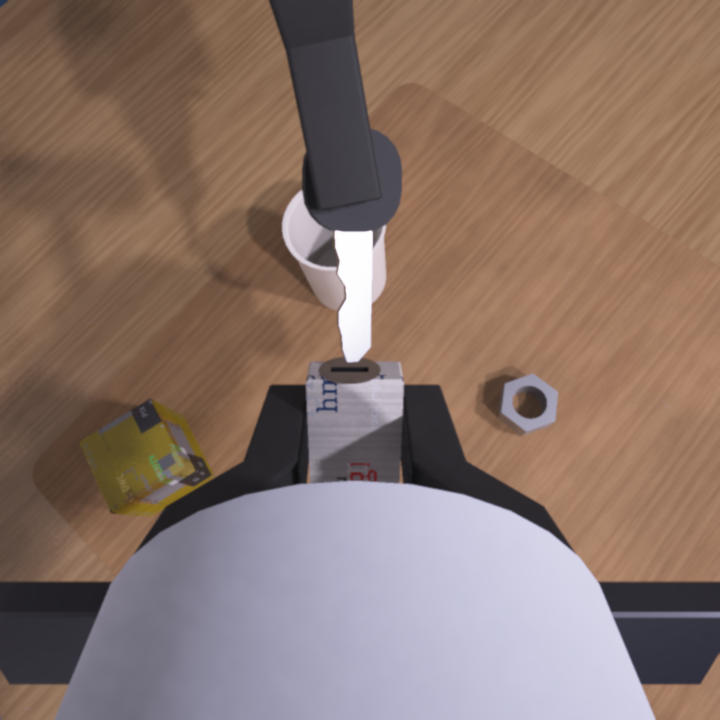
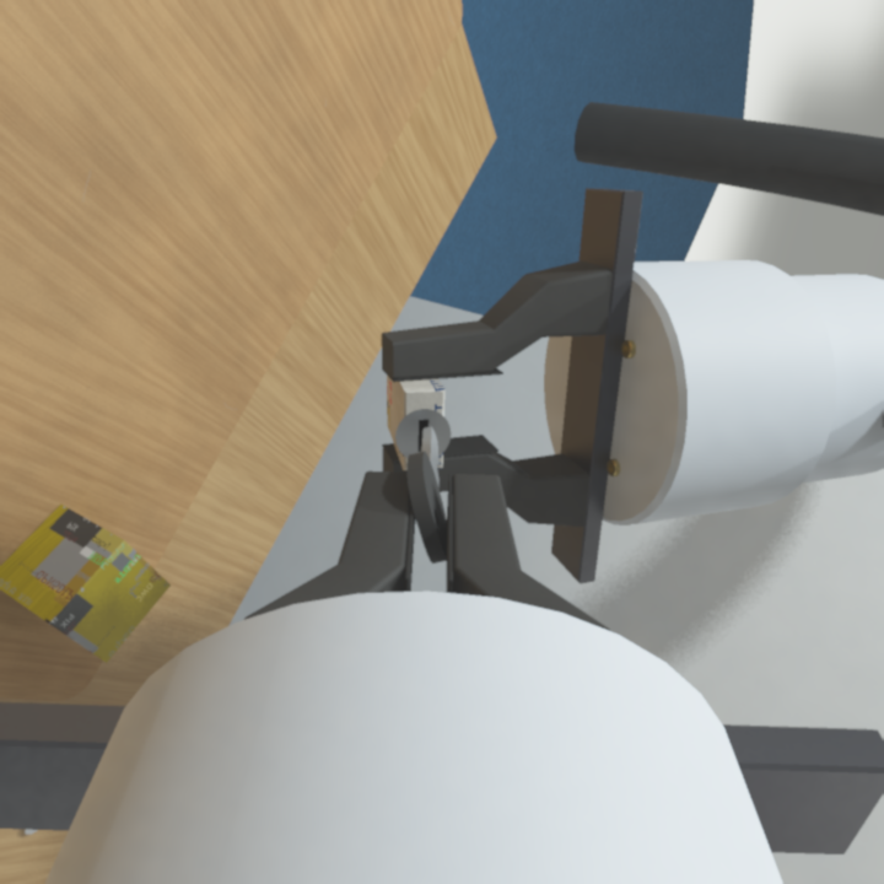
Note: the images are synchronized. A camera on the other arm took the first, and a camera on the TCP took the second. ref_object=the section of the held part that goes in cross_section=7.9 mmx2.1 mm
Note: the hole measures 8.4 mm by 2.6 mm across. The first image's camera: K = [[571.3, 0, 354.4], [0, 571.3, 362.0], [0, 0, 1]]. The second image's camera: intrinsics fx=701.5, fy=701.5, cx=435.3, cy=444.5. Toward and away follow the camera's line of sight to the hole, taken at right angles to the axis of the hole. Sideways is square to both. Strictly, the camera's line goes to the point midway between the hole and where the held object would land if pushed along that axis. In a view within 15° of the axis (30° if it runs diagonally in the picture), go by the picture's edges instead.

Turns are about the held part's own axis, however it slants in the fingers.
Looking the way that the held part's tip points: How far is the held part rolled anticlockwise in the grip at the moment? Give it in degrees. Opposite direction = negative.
16.8
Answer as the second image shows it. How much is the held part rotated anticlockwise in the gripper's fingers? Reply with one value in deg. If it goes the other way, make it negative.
16.8
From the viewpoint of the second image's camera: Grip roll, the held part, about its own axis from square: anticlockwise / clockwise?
Anticlockwise
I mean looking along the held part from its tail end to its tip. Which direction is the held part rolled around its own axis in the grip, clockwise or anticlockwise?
Anticlockwise
